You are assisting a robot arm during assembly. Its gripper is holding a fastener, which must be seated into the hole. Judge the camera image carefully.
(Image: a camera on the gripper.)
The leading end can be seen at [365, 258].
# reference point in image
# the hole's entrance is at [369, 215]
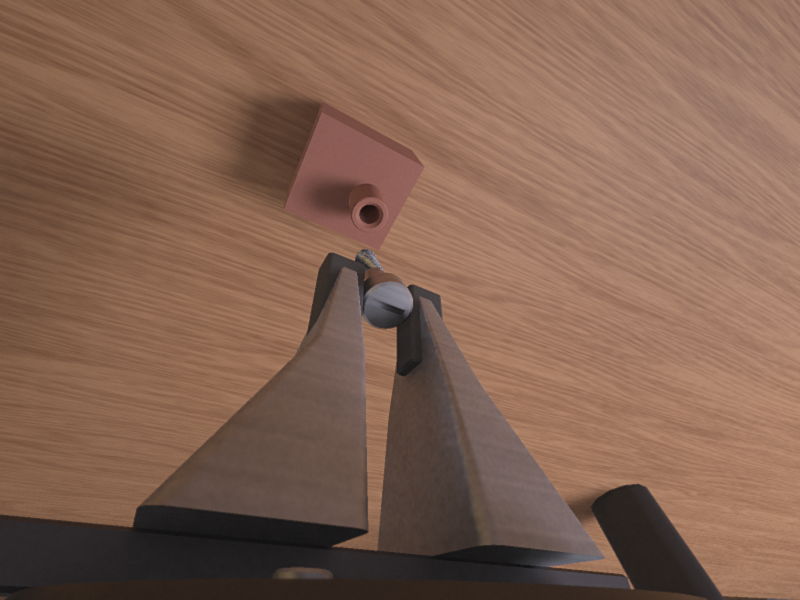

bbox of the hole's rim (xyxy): [359, 205, 379, 225]
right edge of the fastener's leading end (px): [374, 256]
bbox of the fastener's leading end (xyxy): [355, 248, 374, 267]
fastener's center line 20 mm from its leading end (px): [377, 285]
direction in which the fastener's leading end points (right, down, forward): [-0.21, -0.43, 0.88]
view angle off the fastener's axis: 21°
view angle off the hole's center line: 22°
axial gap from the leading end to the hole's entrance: 0.0174 m
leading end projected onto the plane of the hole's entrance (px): [360, 233]

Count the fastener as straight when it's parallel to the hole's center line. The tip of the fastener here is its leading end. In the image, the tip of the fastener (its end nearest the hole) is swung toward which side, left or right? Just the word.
left

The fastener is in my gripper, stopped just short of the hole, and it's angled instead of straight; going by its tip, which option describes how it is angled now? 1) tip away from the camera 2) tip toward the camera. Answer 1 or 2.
1

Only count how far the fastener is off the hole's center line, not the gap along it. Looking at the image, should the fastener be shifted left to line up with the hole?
No

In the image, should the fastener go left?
No

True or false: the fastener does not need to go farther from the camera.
True

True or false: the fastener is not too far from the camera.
False
